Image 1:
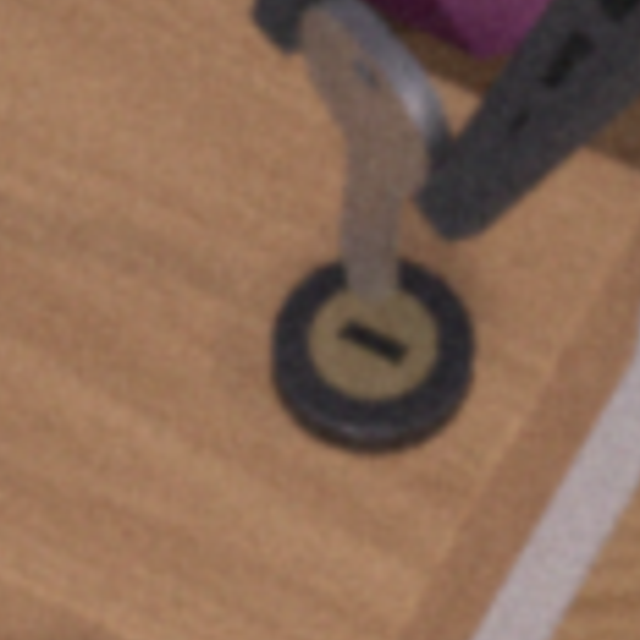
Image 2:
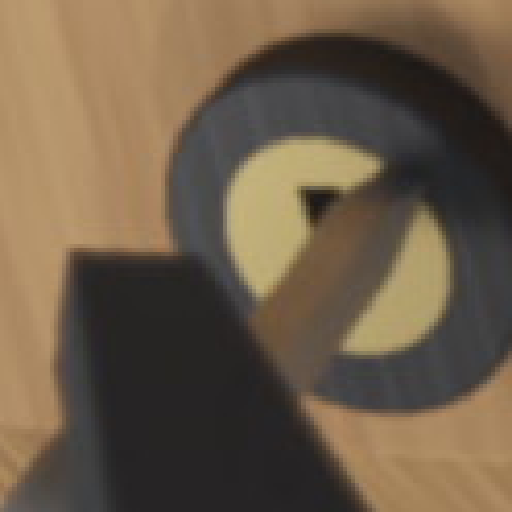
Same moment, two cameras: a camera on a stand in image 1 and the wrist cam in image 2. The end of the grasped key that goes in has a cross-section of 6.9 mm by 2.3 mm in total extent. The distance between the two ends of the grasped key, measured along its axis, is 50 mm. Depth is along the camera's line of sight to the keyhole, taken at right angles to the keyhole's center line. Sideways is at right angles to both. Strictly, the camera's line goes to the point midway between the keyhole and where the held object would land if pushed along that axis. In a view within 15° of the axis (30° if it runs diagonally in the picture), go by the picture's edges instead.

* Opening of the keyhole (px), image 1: (373, 342)
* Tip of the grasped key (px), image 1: (364, 289)
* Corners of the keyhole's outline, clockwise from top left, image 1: (347, 317), (411, 346), (399, 367), (336, 337)
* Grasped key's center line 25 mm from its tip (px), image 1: (372, 171)
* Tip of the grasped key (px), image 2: (401, 188)
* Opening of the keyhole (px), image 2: (334, 246)
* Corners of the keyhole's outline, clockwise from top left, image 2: (296, 186), (340, 186), (373, 307), (329, 305)
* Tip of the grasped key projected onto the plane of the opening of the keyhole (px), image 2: (402, 187)
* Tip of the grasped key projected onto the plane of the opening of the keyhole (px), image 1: (364, 289)
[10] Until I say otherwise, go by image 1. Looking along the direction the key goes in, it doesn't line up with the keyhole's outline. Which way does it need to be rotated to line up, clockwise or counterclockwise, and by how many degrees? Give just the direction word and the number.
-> counterclockwise 25
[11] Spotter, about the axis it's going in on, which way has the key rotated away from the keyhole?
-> Clockwise
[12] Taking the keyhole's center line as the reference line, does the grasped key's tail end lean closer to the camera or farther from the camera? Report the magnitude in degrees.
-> 0 deg
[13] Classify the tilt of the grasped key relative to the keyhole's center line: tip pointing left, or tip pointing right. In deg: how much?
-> 0 deg
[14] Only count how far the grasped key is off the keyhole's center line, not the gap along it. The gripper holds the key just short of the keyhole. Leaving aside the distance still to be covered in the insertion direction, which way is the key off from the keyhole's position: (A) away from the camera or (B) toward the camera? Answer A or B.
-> A
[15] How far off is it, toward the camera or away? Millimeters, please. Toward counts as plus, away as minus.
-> -6 mm
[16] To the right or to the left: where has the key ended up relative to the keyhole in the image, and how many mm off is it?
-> To the left, 1 mm
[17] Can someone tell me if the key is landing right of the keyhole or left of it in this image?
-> It's landing left of it.
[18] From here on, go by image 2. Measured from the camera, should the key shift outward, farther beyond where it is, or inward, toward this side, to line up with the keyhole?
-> Outward
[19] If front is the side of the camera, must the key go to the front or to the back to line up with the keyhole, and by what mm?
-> To the back, 6 mm.
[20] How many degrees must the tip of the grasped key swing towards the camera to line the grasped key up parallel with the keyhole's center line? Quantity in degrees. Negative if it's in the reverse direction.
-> 0
